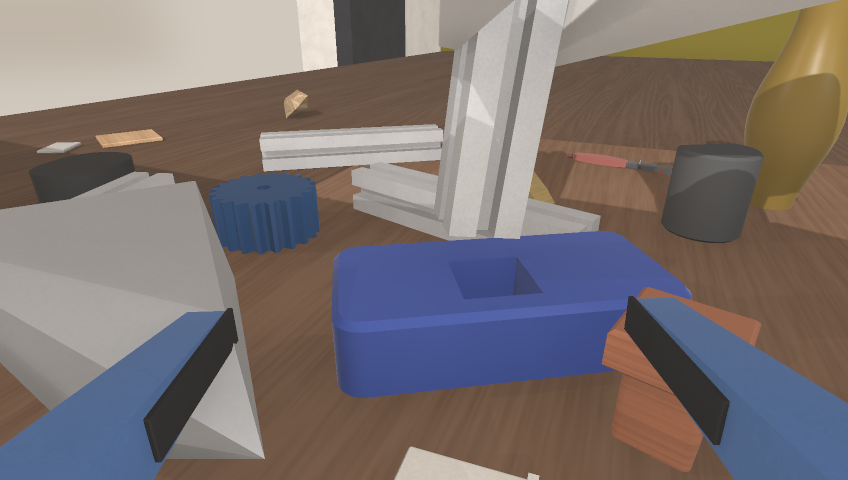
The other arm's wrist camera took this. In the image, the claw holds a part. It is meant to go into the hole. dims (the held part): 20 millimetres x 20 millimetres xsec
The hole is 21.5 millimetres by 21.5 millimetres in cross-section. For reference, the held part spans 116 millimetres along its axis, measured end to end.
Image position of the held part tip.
(474, 224)
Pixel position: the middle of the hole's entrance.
(492, 276)
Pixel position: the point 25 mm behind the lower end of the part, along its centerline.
(488, 136)
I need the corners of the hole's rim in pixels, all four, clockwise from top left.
(447, 261), (516, 256), (543, 292), (464, 299)
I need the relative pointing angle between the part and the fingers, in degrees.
70.1°
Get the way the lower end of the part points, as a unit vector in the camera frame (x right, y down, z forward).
[-0.12, 0.92, 0.37]
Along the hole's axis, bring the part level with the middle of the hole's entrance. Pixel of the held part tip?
(472, 262)
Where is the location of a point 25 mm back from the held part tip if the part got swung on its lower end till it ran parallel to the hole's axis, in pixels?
(478, 137)
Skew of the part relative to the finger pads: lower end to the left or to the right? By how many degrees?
right, 3.7°
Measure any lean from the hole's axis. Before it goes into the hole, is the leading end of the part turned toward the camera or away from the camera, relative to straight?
toward
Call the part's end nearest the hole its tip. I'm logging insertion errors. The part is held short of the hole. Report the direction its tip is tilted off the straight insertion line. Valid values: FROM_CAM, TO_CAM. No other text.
TO_CAM
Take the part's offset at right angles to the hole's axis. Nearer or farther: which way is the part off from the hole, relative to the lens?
Farther
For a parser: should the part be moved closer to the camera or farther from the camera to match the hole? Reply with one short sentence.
It should be moved closer to the camera.
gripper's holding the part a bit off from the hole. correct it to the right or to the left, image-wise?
to the right
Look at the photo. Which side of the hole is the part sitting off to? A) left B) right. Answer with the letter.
A
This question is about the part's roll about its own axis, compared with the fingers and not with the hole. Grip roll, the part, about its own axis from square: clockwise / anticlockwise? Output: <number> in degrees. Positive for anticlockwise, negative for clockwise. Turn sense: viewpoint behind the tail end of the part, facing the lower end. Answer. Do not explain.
-0.3
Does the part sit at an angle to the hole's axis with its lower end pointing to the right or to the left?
left
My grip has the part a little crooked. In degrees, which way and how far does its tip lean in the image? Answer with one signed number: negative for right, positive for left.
6.0°
